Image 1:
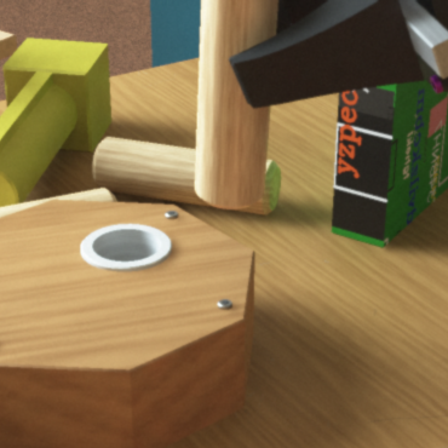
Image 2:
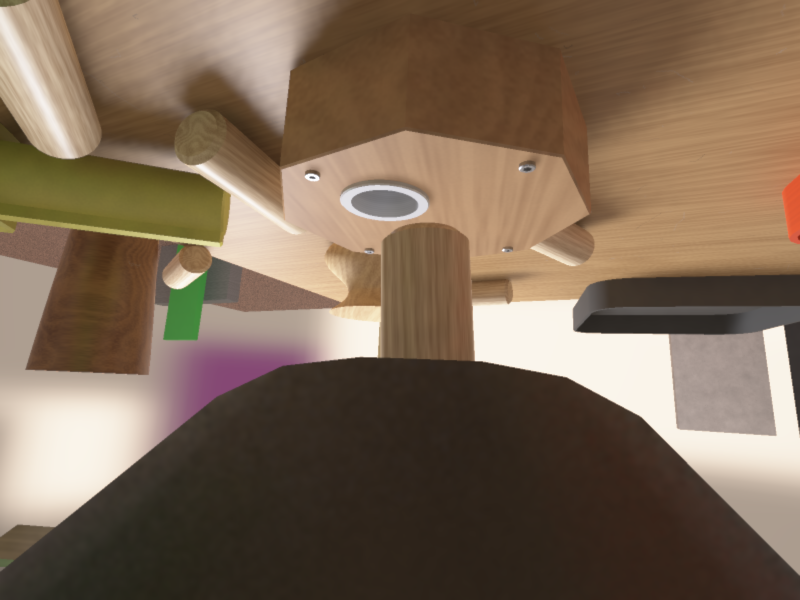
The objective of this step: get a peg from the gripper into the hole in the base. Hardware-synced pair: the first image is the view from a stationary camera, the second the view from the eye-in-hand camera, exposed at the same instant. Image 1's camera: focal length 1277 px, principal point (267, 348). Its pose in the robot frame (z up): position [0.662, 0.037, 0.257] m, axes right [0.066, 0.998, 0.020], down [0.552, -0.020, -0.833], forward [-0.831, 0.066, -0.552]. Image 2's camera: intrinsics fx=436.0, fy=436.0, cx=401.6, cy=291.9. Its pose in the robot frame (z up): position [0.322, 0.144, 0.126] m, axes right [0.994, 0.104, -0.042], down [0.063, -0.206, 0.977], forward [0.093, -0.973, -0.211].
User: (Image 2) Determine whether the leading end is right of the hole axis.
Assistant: Yes
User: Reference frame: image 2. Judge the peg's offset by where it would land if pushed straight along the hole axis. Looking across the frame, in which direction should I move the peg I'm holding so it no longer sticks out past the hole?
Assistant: To the left.
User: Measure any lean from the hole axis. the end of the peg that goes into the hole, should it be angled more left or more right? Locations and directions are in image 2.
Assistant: right
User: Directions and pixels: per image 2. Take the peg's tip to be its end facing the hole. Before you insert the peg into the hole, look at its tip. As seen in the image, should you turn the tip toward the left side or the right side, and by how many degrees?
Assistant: The right side, 3 degrees
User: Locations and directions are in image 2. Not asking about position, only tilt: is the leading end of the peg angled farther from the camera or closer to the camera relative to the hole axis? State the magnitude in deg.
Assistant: Farther, 2°
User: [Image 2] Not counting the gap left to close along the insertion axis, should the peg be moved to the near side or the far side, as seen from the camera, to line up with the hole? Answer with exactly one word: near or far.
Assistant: far
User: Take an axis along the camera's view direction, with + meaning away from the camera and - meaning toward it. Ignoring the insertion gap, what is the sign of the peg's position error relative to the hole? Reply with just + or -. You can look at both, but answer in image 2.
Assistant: -
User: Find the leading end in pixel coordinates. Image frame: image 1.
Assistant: (229, 195)
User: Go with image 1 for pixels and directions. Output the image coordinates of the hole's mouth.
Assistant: (126, 244)
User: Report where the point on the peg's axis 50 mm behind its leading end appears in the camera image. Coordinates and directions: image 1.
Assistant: (238, 27)
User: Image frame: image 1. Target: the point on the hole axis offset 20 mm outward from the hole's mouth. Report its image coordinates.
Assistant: (123, 183)
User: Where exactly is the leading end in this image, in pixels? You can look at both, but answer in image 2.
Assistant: (424, 236)
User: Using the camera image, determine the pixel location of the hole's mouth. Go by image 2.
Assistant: (384, 204)
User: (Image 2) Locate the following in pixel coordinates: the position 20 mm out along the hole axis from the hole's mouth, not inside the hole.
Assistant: (381, 268)
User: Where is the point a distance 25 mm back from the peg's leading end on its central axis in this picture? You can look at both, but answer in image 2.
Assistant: (427, 347)
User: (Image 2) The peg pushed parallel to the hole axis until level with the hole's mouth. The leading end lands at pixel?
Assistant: (427, 156)
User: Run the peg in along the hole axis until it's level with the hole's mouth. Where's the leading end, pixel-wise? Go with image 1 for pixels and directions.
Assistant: (229, 256)
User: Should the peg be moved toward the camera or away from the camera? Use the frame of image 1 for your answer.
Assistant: away from the camera
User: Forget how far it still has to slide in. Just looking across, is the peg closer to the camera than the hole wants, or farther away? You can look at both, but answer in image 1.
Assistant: closer
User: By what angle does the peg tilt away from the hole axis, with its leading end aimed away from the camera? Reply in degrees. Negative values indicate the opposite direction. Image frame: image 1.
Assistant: 3
